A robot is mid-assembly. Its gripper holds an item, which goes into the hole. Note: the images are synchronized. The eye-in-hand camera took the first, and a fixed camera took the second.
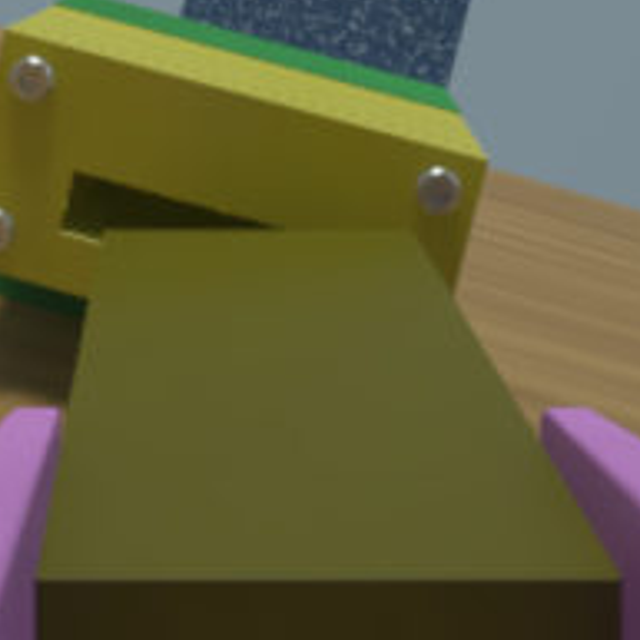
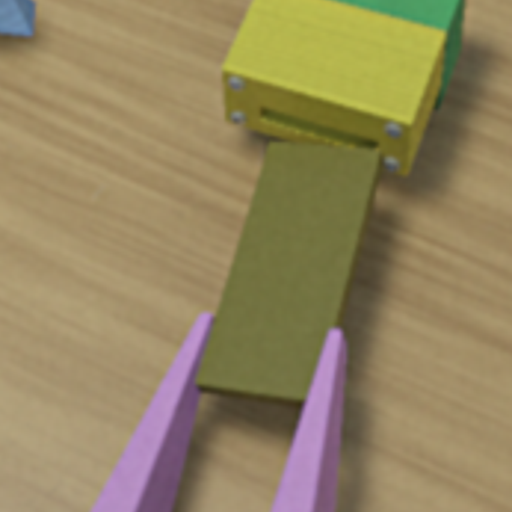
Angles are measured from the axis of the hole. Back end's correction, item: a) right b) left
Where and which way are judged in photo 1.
b
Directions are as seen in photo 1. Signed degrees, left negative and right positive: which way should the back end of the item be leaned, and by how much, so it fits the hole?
-5°
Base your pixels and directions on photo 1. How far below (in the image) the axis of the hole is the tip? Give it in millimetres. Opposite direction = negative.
-0.5
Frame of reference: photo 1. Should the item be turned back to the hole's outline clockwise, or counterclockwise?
clockwise
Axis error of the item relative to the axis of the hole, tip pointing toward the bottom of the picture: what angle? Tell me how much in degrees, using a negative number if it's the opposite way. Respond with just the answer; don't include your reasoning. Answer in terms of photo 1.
-1
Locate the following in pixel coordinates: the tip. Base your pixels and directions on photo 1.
[257, 254]
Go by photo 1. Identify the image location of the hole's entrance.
[217, 243]
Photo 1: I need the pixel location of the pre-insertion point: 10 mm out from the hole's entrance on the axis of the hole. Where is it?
[212, 261]
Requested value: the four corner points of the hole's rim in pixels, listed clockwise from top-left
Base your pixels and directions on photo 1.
[74, 171], [378, 256], [363, 316], [59, 230]
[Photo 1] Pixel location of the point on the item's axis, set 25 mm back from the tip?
[269, 312]
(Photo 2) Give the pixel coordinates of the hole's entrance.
[319, 130]
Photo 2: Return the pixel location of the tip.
[326, 150]
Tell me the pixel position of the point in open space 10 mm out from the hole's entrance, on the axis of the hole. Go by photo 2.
[309, 153]
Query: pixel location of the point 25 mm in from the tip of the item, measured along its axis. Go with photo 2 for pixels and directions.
[309, 210]
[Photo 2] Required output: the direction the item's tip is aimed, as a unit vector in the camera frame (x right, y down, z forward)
[0.33, -0.73, 0.59]
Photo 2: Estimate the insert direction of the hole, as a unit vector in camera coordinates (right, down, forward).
[0.41, -0.71, 0.57]
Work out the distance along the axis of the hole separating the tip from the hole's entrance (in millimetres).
7.9
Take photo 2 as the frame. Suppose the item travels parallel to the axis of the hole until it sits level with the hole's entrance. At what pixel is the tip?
[333, 132]
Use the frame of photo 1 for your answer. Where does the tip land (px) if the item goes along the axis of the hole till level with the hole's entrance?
[259, 240]
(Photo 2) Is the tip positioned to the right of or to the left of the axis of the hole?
Right
